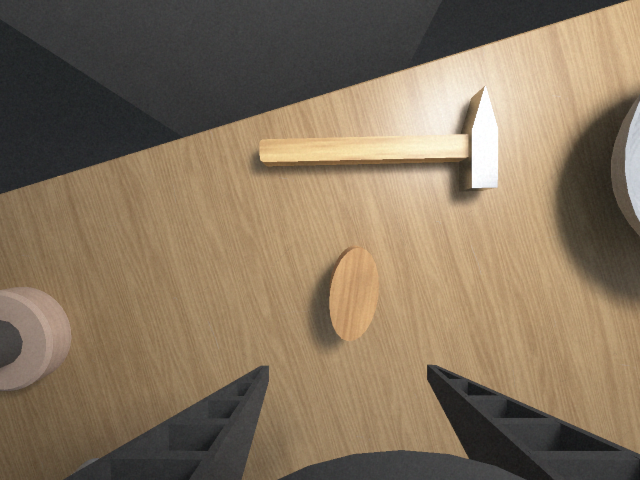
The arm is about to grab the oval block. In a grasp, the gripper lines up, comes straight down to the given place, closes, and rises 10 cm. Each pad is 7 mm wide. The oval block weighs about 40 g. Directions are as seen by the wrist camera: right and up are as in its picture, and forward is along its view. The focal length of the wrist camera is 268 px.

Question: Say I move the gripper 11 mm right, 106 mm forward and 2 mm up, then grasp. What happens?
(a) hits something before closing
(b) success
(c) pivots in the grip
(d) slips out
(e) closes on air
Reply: b

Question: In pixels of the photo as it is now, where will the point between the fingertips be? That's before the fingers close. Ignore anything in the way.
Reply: (347, 308)
